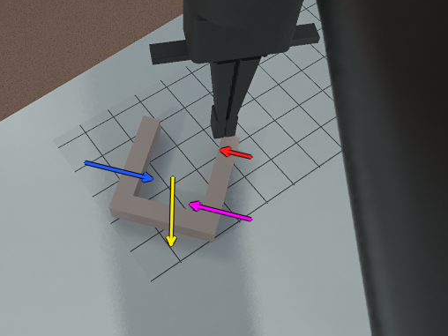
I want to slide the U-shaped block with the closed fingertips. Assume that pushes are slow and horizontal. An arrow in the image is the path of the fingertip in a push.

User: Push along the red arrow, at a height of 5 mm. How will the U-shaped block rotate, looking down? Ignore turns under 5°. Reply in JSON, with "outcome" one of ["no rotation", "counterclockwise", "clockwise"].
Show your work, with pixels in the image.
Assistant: The push goes from (250, 156) to (221, 150).
In the image, it goes mostly left.
The center of mass is at (174, 185).
The push's line passes above the center of mass.
Pushing left, above the center of mass, turns it counterclockwise.
Answer: {"outcome": "counterclockwise"}
